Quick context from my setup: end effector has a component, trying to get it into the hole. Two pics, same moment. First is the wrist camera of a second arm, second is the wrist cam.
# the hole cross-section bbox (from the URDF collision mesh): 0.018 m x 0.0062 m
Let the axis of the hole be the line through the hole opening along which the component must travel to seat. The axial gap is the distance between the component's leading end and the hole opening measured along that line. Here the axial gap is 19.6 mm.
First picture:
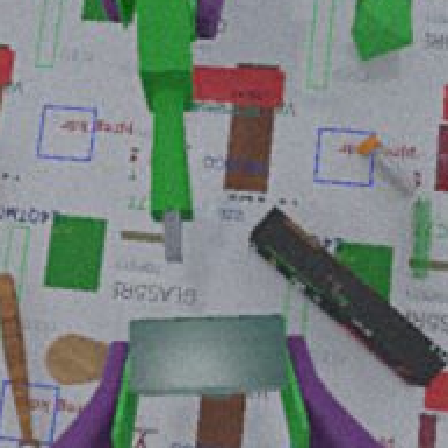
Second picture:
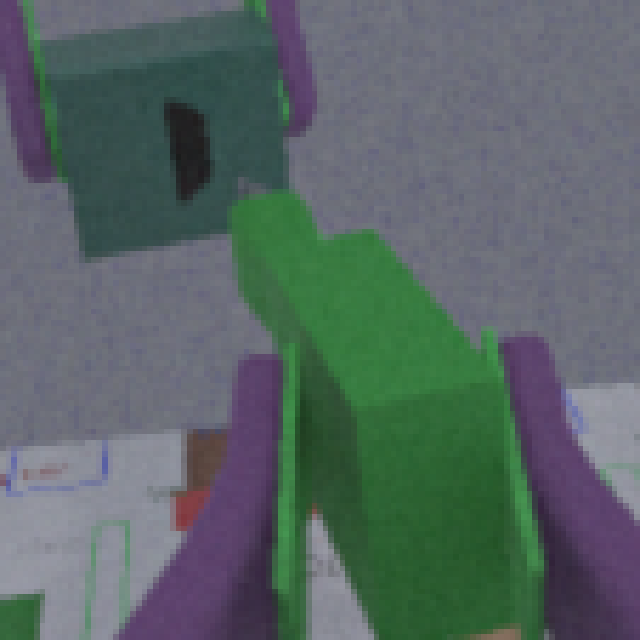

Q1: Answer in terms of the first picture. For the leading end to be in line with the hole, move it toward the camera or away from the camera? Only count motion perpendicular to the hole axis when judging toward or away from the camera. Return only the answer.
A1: Toward
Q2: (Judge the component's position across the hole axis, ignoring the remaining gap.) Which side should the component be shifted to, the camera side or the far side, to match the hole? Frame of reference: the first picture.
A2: The camera side, 5.1 mm.
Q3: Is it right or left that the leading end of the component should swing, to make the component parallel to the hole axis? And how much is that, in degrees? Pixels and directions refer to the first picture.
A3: Left, 0.3 degrees
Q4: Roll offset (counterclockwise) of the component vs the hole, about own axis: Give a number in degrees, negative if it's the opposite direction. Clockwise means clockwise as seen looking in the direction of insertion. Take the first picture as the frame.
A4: 0.0
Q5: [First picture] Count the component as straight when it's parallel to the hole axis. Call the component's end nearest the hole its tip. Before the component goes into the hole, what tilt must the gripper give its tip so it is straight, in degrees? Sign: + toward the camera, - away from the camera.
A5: +8.3°
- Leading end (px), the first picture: (173, 259)
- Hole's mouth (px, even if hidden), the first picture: (199, 327)
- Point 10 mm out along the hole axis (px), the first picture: (197, 289)
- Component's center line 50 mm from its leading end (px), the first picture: (167, 78)
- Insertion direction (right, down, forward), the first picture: [0.03, 0.98, -0.21]
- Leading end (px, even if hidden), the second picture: (257, 224)
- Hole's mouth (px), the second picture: (189, 149)
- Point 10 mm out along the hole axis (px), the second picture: (200, 175)
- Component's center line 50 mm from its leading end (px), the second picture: (338, 356)
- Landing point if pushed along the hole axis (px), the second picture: (232, 170)
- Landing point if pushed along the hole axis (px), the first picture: (175, 331)
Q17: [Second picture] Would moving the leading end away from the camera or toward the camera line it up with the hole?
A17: Toward
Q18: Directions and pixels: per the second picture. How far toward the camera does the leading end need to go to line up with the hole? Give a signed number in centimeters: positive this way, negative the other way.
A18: 0.63
